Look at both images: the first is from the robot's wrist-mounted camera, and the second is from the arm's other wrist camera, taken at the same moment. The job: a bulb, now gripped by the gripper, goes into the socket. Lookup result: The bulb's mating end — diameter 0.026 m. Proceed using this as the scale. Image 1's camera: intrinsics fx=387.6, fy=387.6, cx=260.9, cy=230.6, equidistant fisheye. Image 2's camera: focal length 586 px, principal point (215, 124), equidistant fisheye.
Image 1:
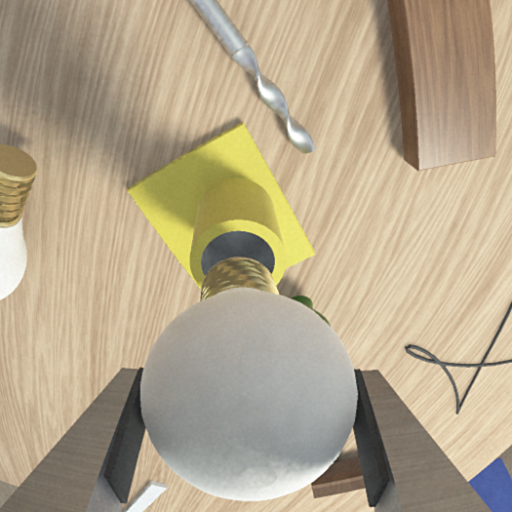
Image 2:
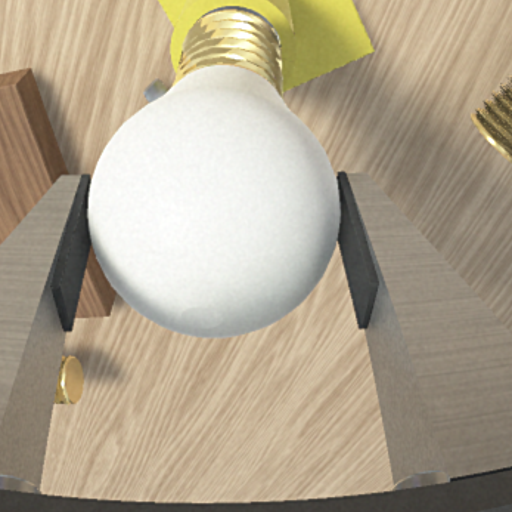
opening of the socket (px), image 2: (233, 52)
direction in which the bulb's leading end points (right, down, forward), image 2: [0.08, -0.63, 0.77]
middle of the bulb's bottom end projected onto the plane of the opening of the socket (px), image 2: (234, 37)
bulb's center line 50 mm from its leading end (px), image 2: (216, 192)
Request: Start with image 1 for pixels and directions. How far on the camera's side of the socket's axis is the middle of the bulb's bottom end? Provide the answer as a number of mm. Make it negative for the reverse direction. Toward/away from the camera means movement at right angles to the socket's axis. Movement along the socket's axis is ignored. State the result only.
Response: -4.2
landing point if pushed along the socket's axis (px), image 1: (237, 273)
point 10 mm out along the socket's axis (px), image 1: (238, 279)
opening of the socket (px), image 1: (238, 263)
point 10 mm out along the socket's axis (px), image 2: (231, 65)
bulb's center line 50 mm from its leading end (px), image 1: (247, 381)
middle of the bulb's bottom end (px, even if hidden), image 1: (238, 290)
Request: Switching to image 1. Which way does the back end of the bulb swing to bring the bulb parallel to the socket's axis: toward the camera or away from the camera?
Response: away
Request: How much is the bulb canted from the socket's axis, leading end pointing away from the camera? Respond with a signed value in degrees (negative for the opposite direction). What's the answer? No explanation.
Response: 12
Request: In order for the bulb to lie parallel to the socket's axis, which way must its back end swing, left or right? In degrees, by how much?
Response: left, 1 degree
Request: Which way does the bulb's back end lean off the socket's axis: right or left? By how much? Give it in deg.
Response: right, 1 degree
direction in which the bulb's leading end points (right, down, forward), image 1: [-0.09, -0.28, 0.96]
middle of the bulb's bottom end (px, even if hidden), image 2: (232, 51)
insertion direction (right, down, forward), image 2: [0.07, -0.46, 0.88]
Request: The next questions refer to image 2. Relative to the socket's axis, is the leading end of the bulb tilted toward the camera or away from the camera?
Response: toward
